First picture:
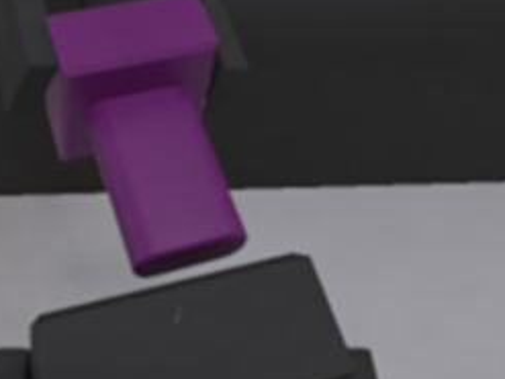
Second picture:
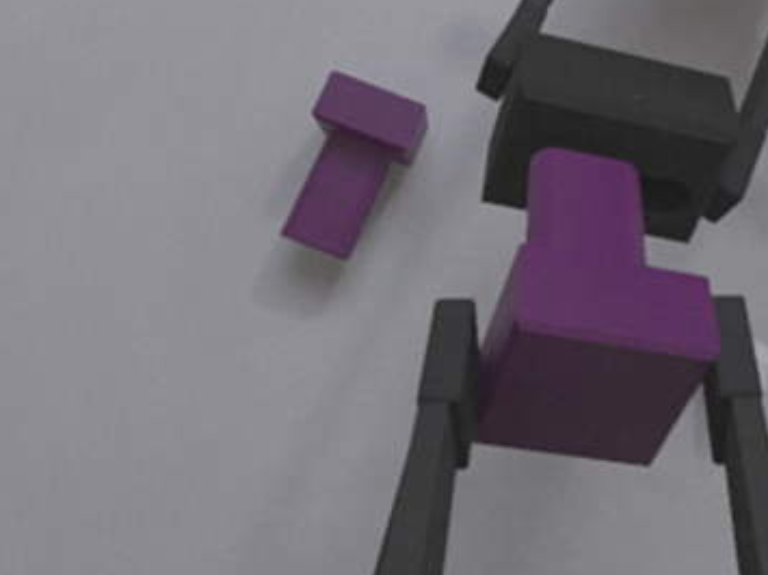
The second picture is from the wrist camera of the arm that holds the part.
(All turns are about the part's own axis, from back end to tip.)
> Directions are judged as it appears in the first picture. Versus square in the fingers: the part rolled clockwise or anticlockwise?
Anticlockwise
